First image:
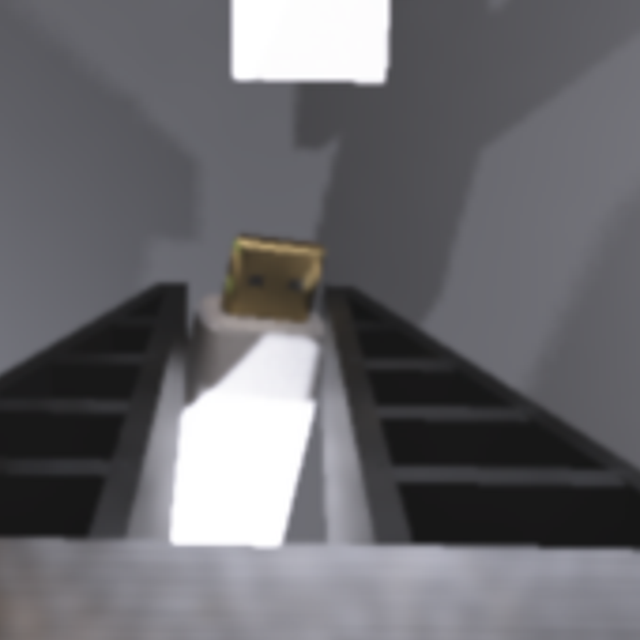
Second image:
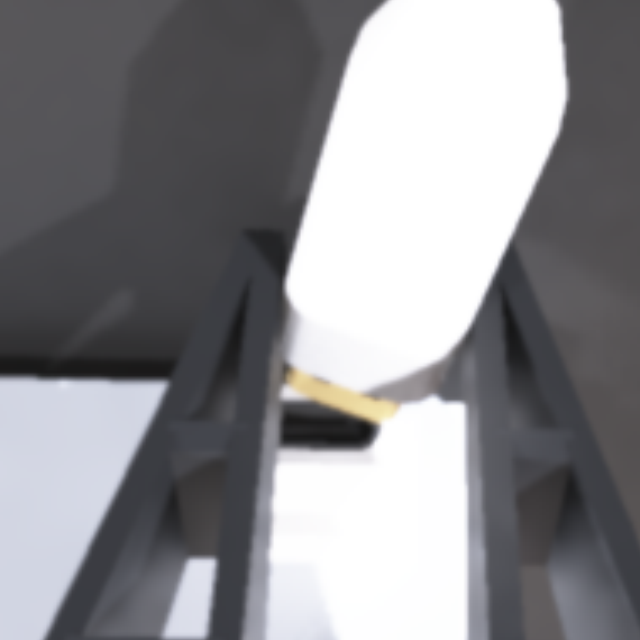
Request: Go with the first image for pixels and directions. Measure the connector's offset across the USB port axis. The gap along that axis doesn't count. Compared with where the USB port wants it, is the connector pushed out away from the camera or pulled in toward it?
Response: Pulled in
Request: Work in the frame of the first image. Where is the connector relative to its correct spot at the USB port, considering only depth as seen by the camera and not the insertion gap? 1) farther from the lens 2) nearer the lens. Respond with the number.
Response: 2
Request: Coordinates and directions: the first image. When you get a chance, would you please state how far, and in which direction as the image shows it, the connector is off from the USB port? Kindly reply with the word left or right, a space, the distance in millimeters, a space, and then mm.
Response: left 2.0 mm
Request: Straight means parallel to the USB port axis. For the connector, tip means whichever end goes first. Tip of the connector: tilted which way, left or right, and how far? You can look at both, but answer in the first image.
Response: 10.8° to the right
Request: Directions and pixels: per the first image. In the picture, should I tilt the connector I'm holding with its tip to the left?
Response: Yes
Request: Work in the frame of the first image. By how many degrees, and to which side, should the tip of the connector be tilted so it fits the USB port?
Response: 10.8° to the left
